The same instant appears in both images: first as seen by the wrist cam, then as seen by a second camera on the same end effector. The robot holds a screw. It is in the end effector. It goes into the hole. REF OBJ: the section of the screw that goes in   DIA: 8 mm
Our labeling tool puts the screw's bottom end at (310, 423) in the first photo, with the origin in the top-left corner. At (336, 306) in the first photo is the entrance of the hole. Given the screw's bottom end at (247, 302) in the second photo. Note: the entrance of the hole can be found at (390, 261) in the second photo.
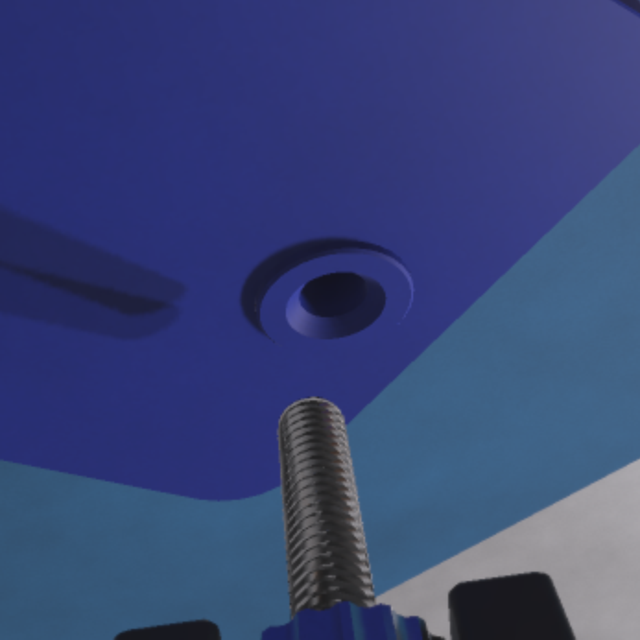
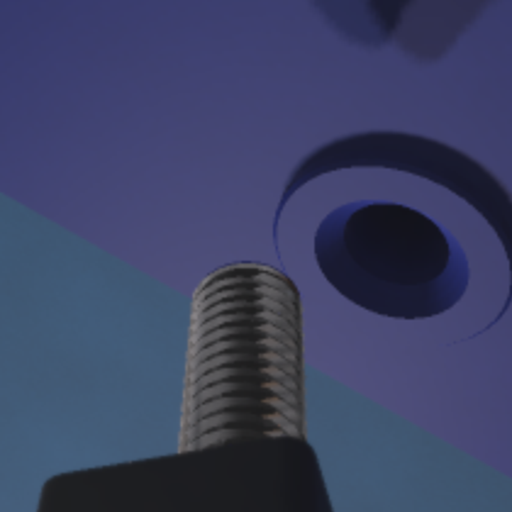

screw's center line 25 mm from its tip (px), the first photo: (333, 607)
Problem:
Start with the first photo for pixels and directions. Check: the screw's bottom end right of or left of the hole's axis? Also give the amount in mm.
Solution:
left, 6 mm
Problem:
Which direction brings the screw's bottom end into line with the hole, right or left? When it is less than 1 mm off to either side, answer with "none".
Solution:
right
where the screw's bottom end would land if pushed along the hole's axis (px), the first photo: (298, 349)
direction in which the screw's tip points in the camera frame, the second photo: [0.00, -0.48, 0.88]
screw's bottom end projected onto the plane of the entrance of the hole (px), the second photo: (290, 208)
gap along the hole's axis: 10 mm
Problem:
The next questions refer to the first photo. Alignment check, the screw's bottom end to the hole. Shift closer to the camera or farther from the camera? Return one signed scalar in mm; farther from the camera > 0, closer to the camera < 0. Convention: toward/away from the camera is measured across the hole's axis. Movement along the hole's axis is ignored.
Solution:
-7
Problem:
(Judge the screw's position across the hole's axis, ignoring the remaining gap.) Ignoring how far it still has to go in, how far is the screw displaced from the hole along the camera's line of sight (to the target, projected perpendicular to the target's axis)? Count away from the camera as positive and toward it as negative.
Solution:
+7 mm
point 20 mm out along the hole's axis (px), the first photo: (369, 458)
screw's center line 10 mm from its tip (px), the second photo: (244, 404)
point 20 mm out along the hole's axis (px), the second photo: (318, 470)
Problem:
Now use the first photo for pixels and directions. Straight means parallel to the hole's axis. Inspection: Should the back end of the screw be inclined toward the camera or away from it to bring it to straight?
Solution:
The back end should be inclined 19° away from the camera.
